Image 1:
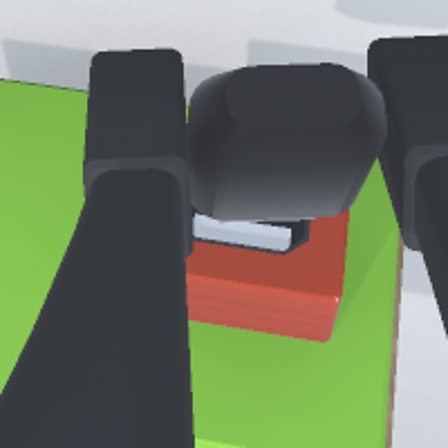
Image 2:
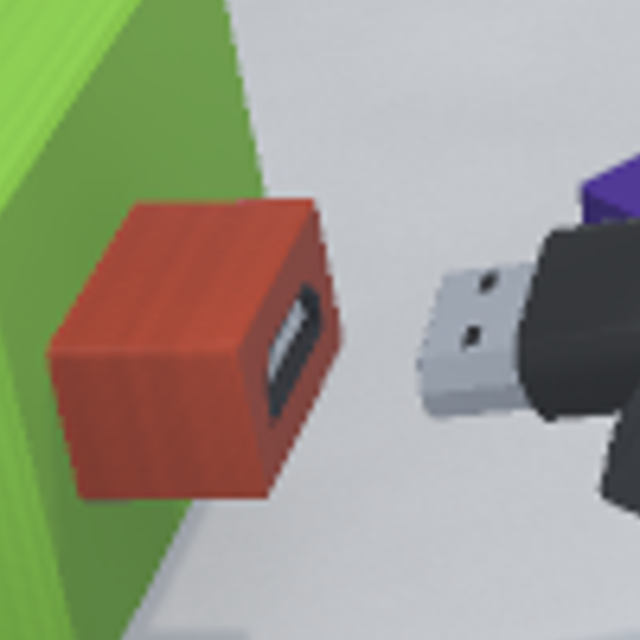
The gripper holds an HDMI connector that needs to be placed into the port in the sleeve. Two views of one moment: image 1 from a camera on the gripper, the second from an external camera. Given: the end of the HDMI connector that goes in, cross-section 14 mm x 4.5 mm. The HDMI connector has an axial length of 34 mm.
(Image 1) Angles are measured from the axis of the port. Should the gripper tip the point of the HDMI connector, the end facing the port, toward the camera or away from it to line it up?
Toward the camera

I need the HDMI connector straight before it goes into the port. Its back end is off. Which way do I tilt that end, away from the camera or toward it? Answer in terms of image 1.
Away from the camera.

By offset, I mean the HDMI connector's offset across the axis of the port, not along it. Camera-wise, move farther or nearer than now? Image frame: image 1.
Farther

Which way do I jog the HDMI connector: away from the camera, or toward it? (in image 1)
away

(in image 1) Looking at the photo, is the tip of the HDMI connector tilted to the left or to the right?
To the left.

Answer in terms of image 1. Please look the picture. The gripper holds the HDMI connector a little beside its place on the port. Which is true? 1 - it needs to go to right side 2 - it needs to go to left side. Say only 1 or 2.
2

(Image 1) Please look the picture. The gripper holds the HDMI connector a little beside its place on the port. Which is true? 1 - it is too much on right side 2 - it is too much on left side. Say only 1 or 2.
1

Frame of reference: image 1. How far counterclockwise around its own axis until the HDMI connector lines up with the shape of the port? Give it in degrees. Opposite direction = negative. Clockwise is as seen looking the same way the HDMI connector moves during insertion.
-11

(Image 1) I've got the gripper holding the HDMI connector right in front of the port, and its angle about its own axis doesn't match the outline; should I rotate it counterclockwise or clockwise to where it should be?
Rotate it 11° clockwise.
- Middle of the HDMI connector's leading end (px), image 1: (265, 200)
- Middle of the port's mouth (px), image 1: (242, 224)
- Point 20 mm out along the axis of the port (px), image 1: (247, 151)
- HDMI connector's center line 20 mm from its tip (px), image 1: (279, 145)
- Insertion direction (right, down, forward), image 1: [0.07, 0.56, 0.83]
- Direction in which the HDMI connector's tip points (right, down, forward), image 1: [0.06, 0.44, 0.90]
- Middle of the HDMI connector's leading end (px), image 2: (439, 336)
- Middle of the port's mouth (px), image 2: (292, 345)
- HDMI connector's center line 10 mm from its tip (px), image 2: (557, 323)
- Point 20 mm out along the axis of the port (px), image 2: (534, 342)
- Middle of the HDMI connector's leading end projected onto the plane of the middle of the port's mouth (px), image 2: (280, 338)
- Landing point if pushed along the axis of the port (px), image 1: (260, 244)
